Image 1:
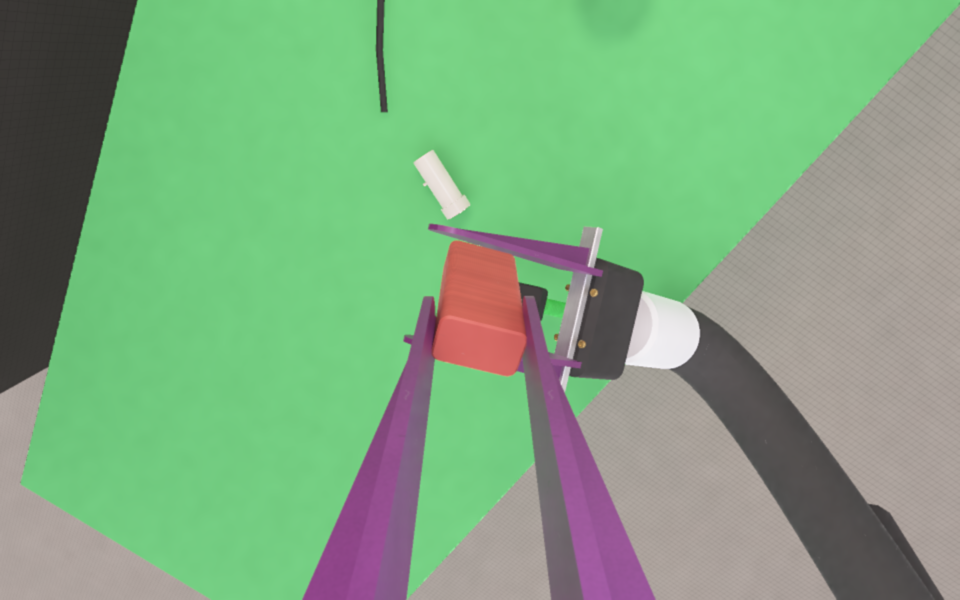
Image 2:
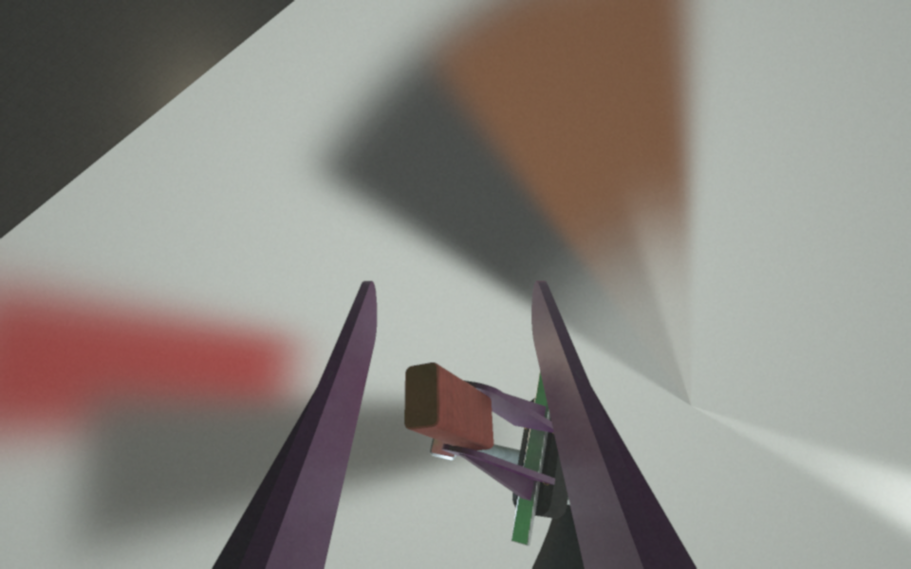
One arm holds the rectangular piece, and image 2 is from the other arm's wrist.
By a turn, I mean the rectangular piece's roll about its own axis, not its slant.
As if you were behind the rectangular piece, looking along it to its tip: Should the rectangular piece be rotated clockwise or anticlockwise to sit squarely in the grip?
anticlockwise
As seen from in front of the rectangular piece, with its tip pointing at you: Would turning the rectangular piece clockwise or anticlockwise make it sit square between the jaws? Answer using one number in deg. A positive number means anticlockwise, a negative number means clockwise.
-16
